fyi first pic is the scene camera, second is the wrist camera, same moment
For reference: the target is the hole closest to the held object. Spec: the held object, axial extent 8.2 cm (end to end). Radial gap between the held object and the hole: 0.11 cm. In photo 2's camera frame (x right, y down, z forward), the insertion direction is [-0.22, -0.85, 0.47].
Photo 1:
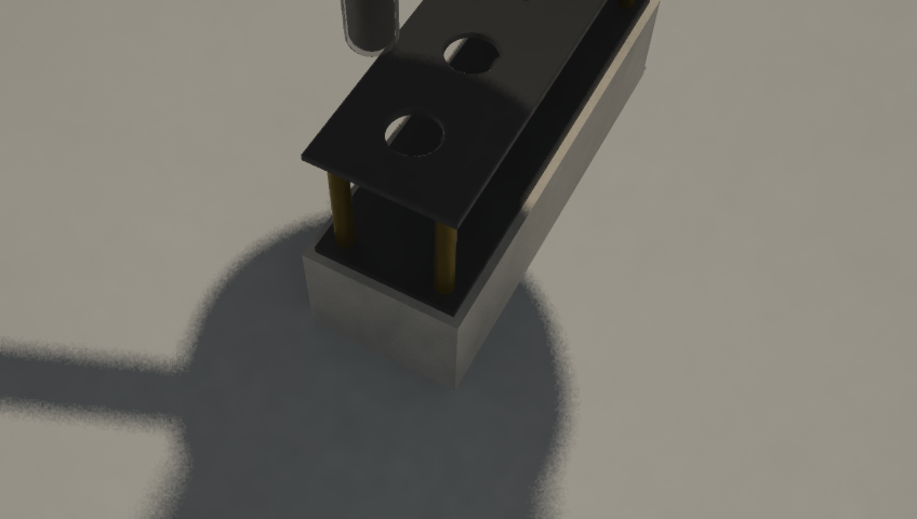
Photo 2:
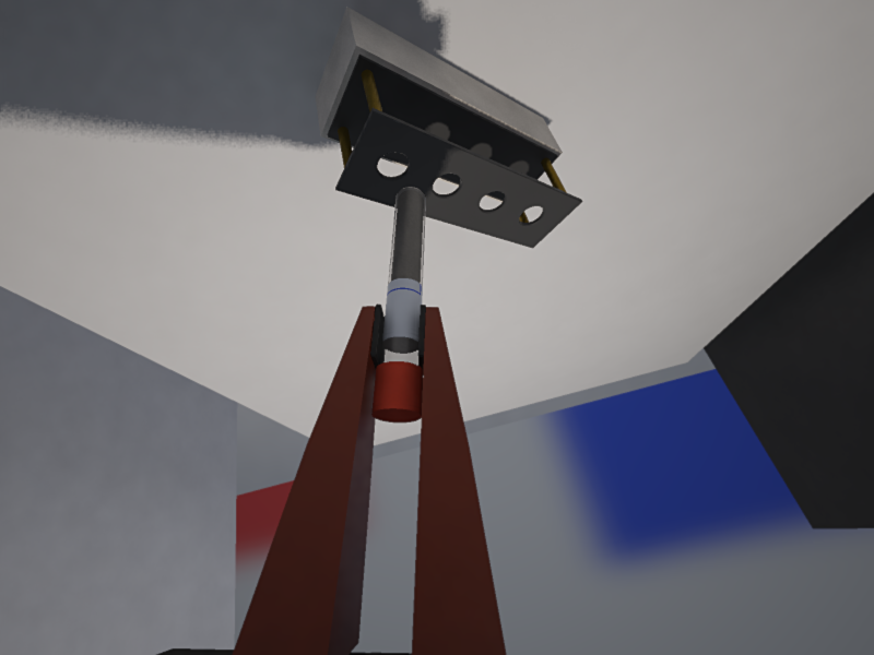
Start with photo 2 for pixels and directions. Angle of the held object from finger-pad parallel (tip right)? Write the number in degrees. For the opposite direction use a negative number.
0

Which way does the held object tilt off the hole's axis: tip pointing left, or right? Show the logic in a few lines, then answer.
Tip at [411, 197]
50 mm back along its center line: [403, 314]
If it were straight, that would be at [442, 311]
The difference has a component of 38.0 px left
At about 3.24 px/mm, that's 38.0 / 3.24 = 11.7 mm
Its back end leans asin(11.7 / 50) = 14° that way, so its tip points right
So: right

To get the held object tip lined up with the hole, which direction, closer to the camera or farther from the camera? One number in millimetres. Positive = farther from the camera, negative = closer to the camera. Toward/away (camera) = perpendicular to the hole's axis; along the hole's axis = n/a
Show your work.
Photo 2: tip at [411, 197], hole at [393, 167]
Photo 1: tip at [372, 35], hole at [414, 131]
Let g be the gap along the axis, d the offset away from photo 2's camera, and s the offset to the right in photo 2
s ≈ 3.6 mm
In photo 2 it looks 11.5 mm out along the axis: 0.64 g + 0.77 d - 0.01 s = 11.5
In photo 1 it looks -8.3 mm across the axis (right is positive): 0.98 d - 0.17 s = -8.3
Solving: g = 27.5 mm, d = -7.8 mm
So: 7.8

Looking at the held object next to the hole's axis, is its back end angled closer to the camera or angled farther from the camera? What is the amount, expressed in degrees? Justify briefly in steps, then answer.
If it were straight, the held object would be seen about 44° from end-on
It's seen about 43° from end-on
Its back end leans 44 - 43 = 1° closer to the camera, so its tip points farther from the camera
So: closer, 1°

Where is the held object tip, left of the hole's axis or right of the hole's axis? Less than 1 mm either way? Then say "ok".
right

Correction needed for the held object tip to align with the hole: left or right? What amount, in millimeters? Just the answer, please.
left, 3.6 mm
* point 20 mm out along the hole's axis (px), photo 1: [413, 68]
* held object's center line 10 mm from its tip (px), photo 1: [370, 8]
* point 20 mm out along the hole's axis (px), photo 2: [402, 200]
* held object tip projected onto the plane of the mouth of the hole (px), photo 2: [397, 149]
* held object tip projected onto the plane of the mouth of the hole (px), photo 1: [377, 124]
